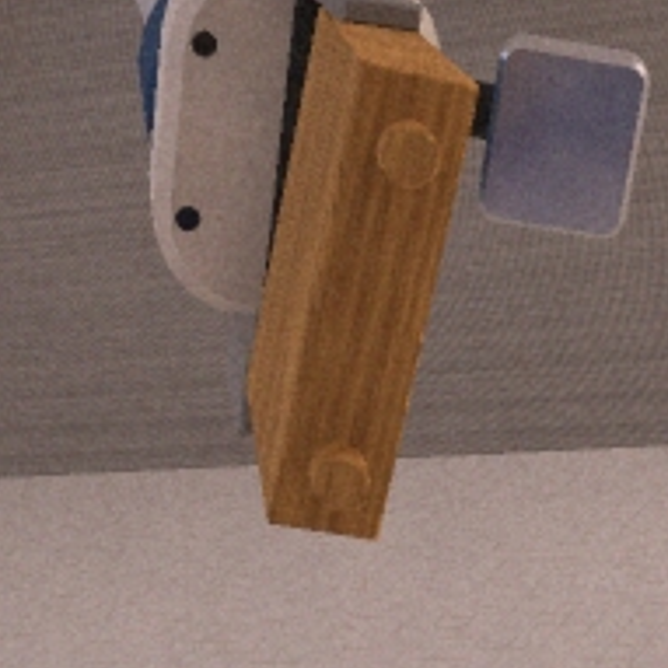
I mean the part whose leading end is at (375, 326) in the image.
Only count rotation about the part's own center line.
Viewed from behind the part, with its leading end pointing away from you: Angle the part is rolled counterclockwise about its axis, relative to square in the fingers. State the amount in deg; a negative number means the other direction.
+5
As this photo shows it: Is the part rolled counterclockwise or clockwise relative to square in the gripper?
clockwise
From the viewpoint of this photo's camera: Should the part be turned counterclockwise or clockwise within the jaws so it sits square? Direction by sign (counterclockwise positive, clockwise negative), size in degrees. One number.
+5
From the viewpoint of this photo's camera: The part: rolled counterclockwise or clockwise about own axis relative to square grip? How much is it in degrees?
clockwise, 5°
